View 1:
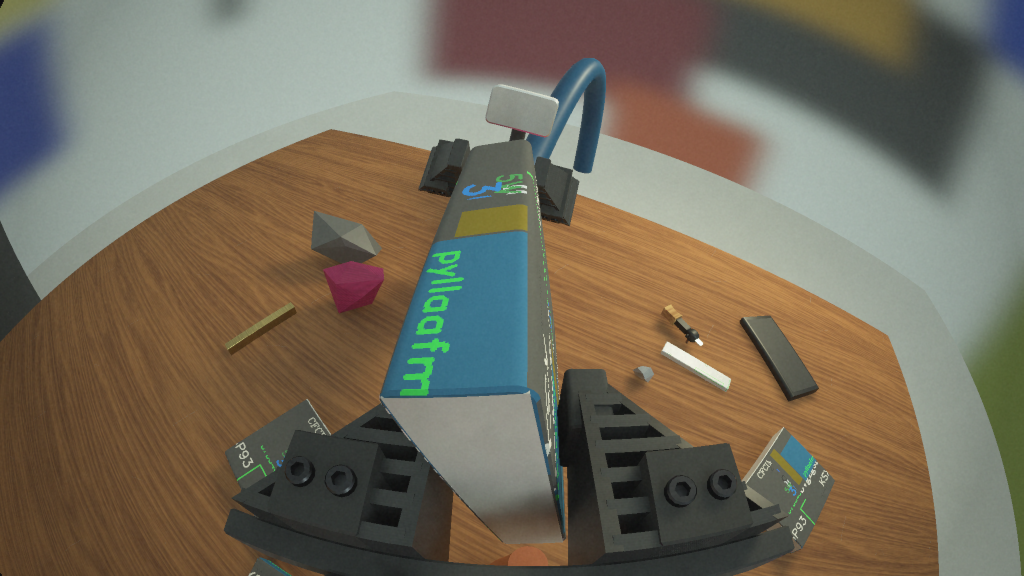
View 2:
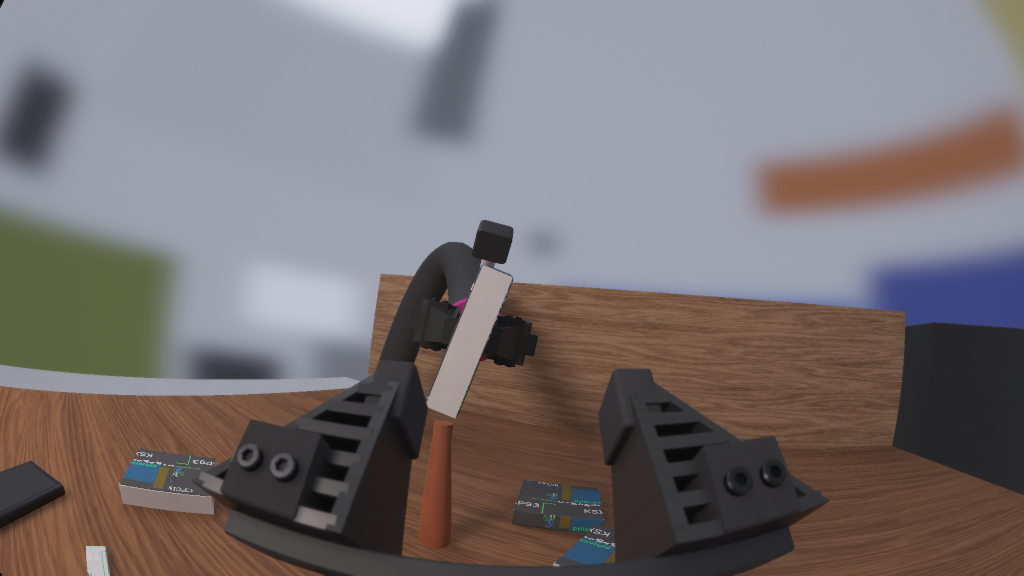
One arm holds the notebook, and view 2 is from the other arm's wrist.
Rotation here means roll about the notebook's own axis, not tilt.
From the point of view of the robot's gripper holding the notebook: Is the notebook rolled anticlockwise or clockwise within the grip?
Anticlockwise
